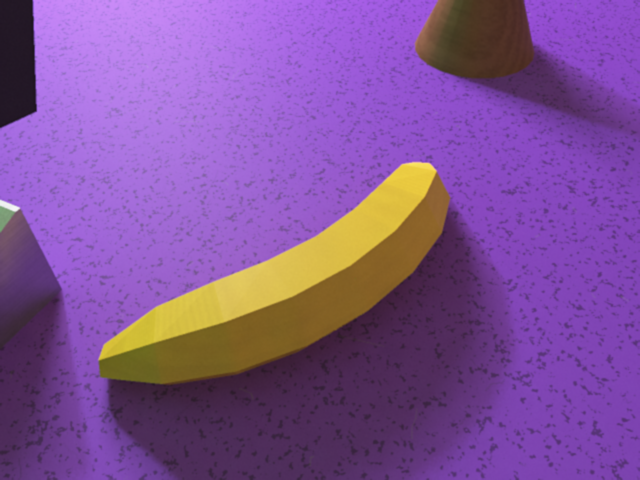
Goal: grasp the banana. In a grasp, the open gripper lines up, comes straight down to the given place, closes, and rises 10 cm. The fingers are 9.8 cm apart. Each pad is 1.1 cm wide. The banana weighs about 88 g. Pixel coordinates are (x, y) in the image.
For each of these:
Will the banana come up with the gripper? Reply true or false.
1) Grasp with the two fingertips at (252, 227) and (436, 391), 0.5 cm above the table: true
